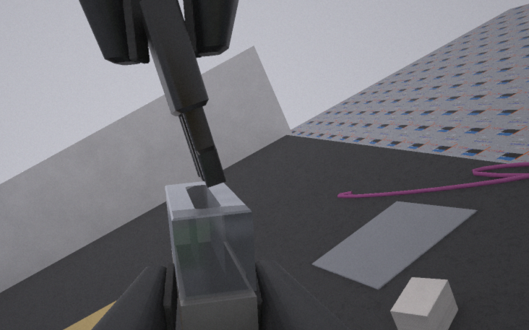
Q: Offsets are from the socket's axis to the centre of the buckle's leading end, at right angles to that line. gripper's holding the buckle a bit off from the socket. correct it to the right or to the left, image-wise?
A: to the left
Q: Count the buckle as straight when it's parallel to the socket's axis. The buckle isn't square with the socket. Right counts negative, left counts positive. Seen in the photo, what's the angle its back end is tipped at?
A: 13°
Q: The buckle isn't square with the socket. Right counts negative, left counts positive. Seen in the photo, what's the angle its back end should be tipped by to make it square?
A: -13°
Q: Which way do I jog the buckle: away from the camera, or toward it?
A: toward
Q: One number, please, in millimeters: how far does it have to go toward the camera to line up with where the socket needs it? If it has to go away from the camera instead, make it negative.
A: +2.9 mm
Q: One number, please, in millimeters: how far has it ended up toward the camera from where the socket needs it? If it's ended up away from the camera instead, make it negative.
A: -2.9 mm
